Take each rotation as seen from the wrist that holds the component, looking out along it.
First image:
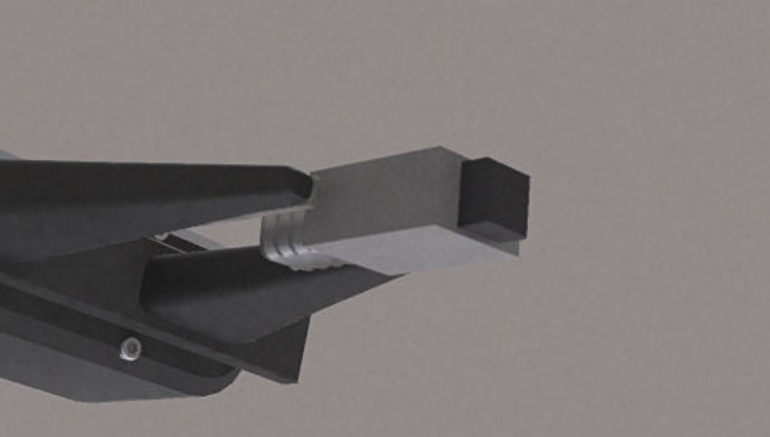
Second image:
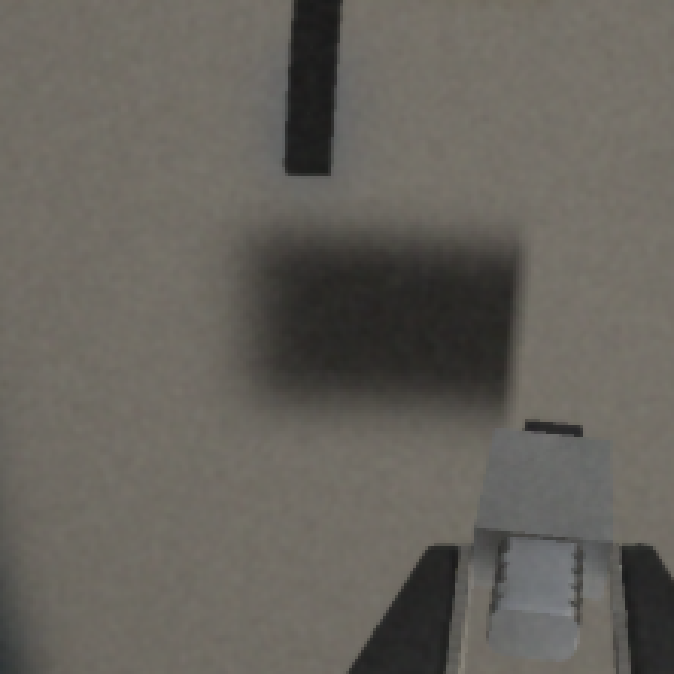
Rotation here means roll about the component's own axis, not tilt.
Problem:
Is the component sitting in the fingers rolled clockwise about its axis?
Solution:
yes
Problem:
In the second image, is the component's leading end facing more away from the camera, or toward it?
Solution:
away
